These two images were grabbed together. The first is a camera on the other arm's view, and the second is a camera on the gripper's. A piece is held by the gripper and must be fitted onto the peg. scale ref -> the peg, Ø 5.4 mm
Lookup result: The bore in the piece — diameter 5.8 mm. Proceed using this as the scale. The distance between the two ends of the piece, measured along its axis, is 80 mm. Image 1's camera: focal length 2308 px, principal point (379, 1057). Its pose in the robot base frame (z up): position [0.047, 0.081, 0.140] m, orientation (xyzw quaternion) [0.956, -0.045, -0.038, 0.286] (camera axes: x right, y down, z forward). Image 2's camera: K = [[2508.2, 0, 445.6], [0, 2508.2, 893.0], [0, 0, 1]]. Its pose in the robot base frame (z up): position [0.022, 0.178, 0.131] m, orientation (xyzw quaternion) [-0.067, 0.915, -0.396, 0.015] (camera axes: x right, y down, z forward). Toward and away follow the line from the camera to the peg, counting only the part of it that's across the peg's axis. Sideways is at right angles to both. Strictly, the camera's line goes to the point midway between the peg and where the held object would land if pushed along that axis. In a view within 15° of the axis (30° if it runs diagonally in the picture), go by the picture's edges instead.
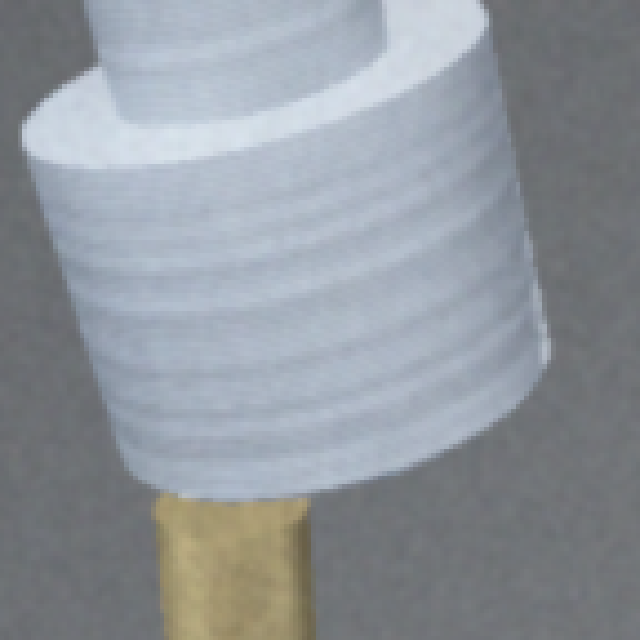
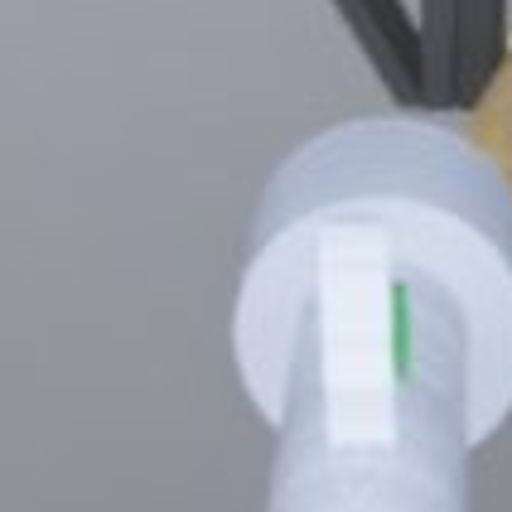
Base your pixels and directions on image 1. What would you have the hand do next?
Tilt the piece's back end 11 deg right, pivoting on its leading end. Shift the piece 4 mm left and 1 mm to the near side. Then slide it straight on.
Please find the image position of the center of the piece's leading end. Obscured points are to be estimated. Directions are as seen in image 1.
(334, 401)
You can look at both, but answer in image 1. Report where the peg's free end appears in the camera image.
(231, 505)
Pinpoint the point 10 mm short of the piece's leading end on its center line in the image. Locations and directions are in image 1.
(259, 102)
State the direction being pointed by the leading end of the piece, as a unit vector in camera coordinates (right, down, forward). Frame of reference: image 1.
[0.22, 0.76, 0.61]
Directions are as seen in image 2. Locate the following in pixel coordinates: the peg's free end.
(470, 219)
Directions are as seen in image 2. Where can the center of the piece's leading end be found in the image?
(390, 251)
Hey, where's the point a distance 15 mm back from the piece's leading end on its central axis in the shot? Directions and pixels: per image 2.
(379, 375)
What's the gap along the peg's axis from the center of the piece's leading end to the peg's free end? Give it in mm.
3 mm
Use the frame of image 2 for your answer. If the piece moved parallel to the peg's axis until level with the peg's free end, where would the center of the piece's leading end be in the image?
(404, 228)
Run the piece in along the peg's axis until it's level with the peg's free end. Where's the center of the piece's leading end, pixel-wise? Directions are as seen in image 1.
(338, 491)
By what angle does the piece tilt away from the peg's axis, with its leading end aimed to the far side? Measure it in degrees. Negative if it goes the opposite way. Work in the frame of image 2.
5
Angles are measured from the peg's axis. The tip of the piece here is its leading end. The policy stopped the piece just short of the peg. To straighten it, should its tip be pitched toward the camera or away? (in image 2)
Its tip should be pitched toward the camera.
